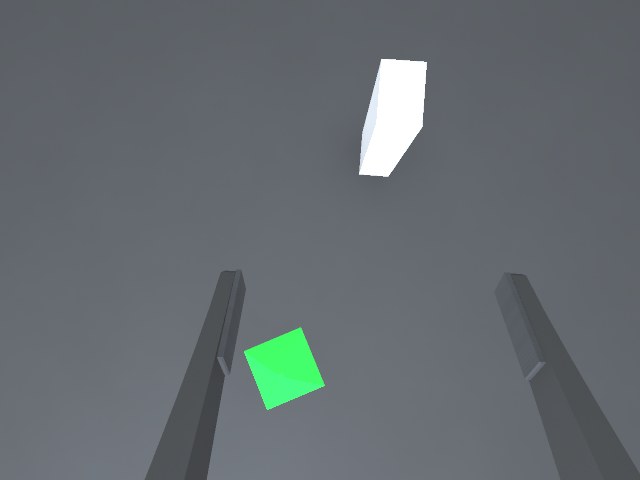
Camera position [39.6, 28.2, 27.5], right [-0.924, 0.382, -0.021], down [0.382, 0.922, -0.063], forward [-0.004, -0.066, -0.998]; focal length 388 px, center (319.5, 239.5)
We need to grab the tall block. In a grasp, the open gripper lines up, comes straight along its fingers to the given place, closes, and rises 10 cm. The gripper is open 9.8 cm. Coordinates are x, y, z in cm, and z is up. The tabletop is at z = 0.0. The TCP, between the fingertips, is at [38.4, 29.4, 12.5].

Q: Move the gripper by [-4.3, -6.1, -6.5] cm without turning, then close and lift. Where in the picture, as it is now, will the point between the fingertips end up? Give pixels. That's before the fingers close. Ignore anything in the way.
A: [386, 145]

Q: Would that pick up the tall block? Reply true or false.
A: true

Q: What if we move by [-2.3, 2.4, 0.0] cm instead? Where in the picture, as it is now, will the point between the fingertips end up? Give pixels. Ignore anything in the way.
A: [449, 316]

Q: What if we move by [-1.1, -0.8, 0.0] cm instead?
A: [389, 250]

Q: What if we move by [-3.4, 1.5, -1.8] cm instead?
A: [453, 281]

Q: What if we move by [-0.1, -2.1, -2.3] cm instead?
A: [347, 233]

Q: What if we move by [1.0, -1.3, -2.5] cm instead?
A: [331, 259]

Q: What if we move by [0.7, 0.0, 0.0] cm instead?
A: [352, 287]

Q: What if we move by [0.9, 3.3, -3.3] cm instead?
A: [372, 351]

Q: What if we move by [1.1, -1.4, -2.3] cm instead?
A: [330, 259]
